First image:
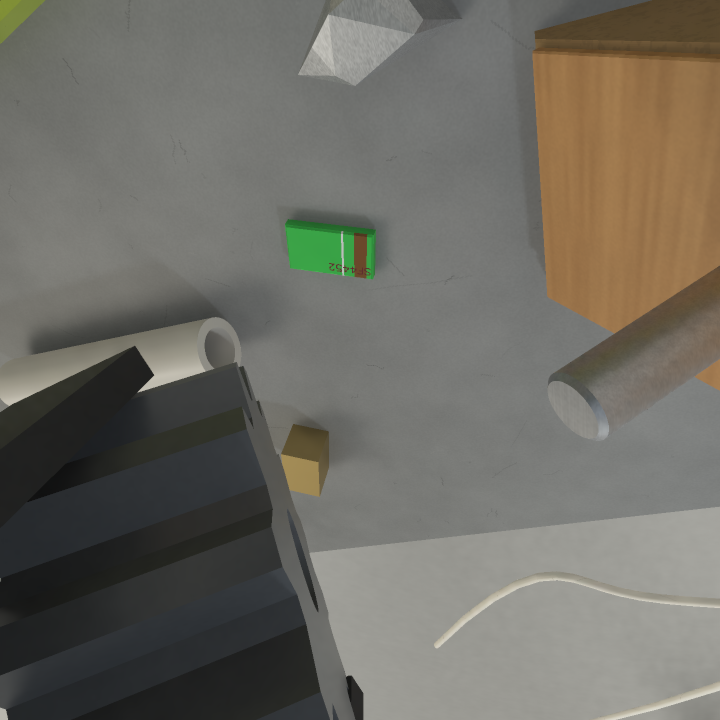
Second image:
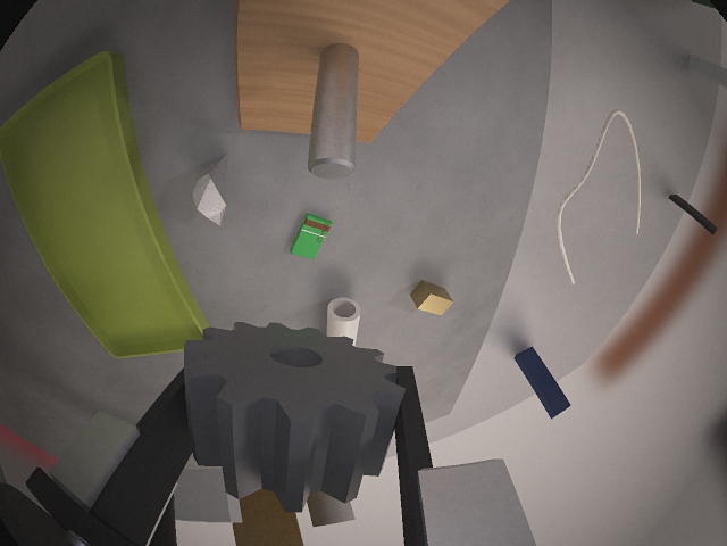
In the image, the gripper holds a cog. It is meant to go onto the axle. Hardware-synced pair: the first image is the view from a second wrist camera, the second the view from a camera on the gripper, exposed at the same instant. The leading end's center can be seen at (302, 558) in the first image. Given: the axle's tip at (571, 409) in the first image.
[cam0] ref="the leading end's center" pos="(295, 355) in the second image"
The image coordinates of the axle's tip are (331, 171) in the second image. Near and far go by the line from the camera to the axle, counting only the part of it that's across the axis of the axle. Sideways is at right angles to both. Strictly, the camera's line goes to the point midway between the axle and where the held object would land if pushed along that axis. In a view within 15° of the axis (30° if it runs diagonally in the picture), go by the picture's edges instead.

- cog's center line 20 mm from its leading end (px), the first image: (134, 623)
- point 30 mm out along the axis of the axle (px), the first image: (405, 521)
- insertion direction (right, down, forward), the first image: [0.85, -0.49, 0.20]
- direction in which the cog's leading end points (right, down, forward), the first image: [0.94, -0.30, 0.17]
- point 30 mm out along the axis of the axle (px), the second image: (328, 294)
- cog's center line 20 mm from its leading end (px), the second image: (288, 426)
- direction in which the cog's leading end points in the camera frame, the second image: [0.19, -0.98, -0.08]
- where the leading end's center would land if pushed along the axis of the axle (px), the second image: (299, 165)
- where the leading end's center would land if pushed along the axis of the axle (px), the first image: (579, 377)
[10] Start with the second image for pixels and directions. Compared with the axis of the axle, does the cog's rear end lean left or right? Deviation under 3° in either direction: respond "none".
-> left
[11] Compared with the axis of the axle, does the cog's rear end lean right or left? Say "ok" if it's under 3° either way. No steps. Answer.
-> left
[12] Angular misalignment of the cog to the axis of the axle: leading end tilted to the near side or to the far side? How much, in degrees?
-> near side, 7.6°
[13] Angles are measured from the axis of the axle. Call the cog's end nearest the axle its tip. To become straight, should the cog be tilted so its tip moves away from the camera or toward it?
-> It should be tilted so its tip moves away from the camera.
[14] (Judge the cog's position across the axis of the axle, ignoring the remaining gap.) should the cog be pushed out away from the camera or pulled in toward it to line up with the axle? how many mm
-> pushed out away from the camera, 2.8 mm
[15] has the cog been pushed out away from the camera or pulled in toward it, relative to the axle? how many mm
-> pulled in toward the camera, 2.8 mm
